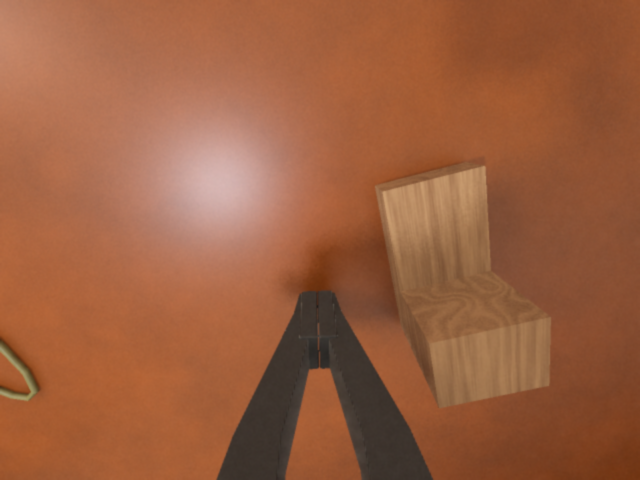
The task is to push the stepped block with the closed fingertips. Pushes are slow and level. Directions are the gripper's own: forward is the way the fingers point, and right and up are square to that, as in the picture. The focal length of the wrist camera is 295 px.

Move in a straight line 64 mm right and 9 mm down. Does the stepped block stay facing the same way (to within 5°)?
No.

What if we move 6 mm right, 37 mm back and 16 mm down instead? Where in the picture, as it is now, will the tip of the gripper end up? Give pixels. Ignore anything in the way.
(335, 387)
